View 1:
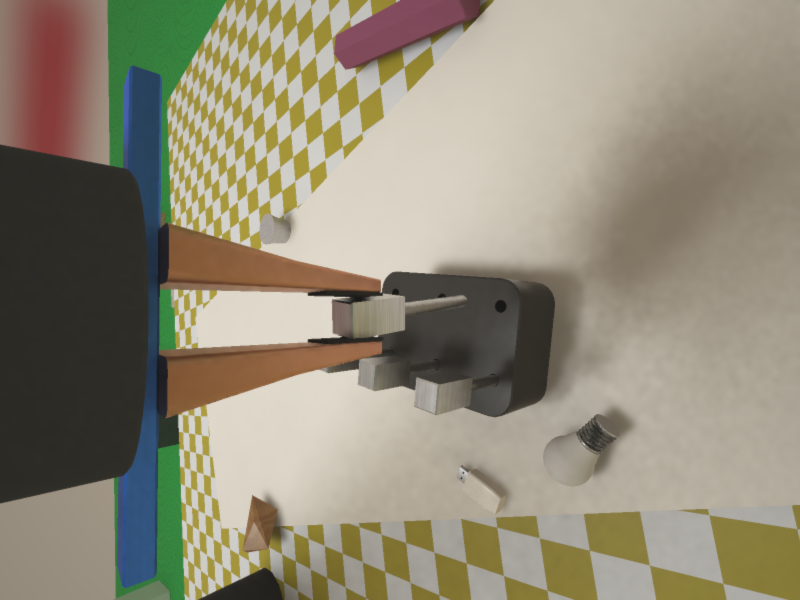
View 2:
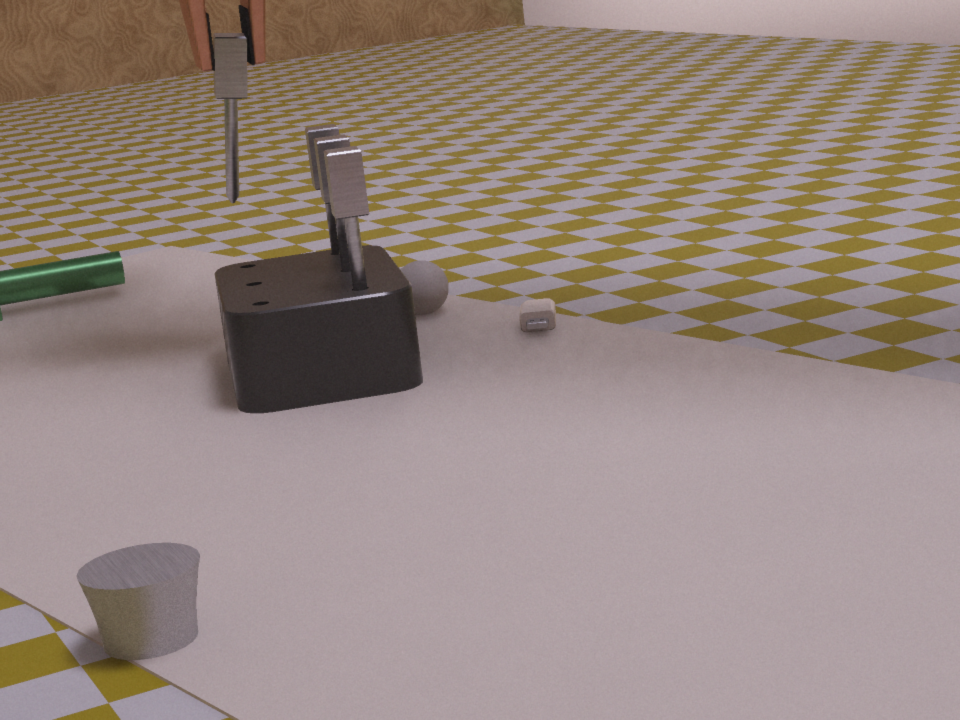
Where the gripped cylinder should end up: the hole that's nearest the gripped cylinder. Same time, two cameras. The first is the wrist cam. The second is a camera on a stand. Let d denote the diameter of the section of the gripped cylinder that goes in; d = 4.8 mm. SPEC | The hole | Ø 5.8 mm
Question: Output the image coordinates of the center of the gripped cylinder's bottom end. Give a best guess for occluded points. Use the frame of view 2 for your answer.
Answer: (232, 202)
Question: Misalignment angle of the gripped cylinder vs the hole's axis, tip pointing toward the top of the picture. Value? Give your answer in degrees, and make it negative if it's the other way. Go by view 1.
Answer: +7
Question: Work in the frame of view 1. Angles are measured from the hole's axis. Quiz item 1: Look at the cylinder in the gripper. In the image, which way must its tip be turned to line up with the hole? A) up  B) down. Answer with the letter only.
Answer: B
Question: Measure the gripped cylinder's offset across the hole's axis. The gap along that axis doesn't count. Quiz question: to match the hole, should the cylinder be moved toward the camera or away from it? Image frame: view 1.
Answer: Toward it
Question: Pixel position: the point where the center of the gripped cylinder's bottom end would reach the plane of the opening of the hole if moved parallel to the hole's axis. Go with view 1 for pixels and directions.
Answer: (498, 301)
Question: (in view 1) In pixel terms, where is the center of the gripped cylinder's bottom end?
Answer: (466, 300)
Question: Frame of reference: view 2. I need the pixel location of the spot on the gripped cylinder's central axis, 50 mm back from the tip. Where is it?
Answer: (230, 64)
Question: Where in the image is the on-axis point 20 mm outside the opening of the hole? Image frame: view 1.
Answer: (475, 305)
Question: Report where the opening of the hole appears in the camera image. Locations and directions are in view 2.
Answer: (248, 266)
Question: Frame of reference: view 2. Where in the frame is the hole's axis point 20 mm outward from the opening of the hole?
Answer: (240, 212)
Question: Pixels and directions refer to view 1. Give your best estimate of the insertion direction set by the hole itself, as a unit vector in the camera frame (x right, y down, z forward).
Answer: [0.70, 0.02, 0.71]
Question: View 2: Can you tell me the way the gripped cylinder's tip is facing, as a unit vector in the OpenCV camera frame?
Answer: [-0.02, 0.96, 0.29]
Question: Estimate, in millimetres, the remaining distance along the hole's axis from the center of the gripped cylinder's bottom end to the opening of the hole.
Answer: 24.2 mm
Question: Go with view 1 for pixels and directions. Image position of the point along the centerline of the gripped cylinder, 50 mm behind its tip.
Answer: (368, 315)
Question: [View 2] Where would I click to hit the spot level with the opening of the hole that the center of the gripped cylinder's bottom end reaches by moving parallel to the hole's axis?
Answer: (242, 267)
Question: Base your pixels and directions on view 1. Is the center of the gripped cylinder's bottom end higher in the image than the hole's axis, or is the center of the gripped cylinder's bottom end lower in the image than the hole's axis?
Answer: higher
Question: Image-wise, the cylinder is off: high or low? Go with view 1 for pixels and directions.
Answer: High
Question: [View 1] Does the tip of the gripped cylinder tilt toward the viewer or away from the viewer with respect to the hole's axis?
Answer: toward
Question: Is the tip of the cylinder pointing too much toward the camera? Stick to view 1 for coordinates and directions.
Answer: Yes
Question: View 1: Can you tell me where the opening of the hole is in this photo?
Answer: (500, 306)
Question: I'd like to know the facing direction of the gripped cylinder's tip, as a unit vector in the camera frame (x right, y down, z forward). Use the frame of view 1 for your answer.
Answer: [0.75, -0.10, 0.66]
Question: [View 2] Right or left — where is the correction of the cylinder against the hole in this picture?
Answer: Right
